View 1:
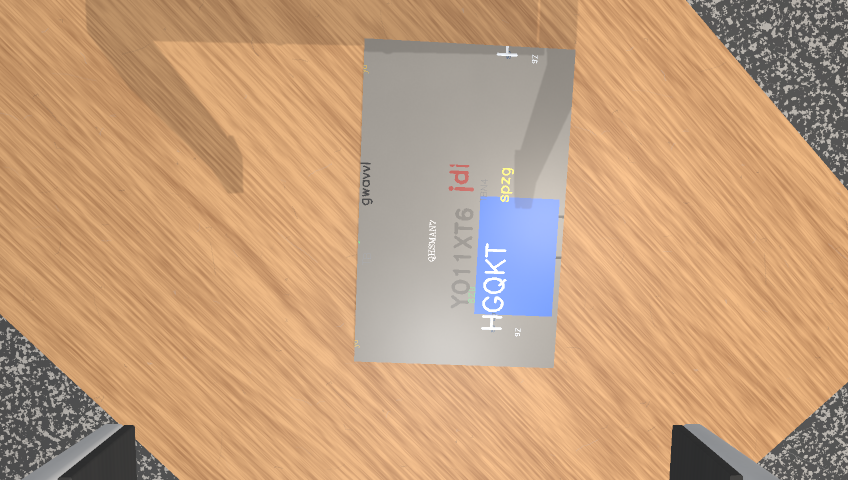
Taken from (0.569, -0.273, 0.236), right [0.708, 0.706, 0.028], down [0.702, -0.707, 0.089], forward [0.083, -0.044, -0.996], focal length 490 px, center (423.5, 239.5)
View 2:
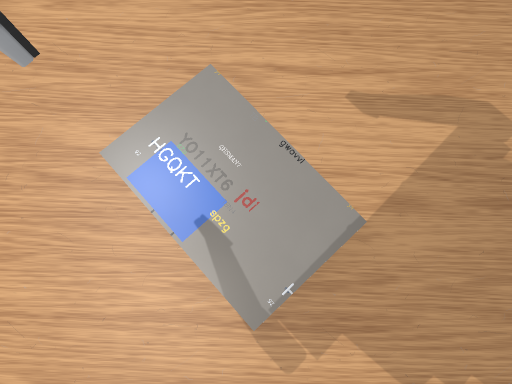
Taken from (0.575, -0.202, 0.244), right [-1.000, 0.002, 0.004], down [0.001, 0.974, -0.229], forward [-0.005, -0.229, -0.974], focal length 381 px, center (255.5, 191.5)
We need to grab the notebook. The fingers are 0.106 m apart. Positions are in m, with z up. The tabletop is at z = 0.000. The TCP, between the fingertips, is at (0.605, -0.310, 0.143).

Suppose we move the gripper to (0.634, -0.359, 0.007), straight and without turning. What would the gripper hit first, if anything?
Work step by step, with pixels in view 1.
Path of the gripper's tip: (407, 458) to (380, 418)
Height above the table: 0.143 m to 0.007 m
Nothing is in the way.
Answer: Nothing
